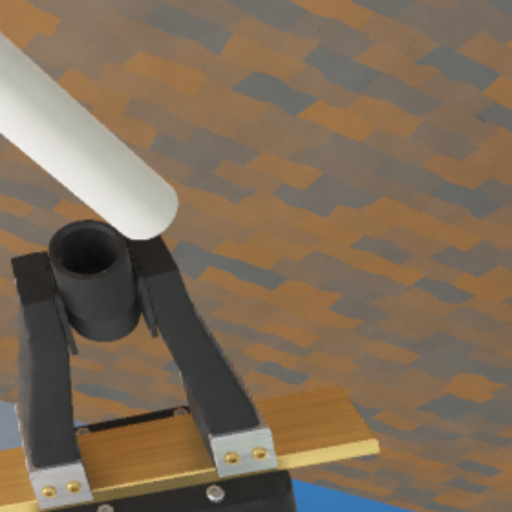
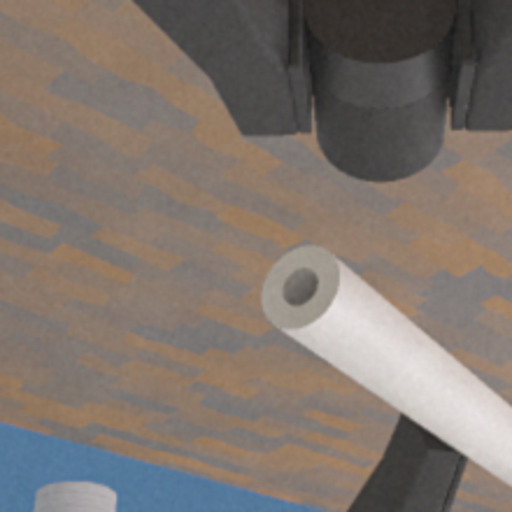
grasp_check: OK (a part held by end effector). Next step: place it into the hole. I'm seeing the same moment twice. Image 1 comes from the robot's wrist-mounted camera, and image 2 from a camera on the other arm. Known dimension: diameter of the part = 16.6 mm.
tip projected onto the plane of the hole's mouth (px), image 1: [159, 278]
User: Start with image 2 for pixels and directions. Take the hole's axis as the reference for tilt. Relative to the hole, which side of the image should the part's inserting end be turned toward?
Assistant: Right
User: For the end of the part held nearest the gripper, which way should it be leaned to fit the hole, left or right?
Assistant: left
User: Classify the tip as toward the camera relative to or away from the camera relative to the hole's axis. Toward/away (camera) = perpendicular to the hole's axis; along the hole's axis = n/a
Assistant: toward
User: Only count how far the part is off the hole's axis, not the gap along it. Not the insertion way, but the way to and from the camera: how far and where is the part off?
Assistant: 14.4 mm too close to the camera
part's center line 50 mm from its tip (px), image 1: [18, 99]
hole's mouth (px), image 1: [86, 248]
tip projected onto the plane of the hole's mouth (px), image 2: [288, 208]
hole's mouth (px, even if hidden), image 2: [380, 127]
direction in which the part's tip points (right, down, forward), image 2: [-0.47, -0.44, -0.77]
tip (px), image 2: [300, 286]
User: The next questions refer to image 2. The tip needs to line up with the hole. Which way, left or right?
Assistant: right
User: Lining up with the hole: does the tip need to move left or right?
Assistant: right
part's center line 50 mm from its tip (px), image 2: [416, 375]
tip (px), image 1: [146, 209]
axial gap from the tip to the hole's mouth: 27.2 mm
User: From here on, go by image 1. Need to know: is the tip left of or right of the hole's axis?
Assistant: right
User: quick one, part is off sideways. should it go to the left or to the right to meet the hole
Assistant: to the left
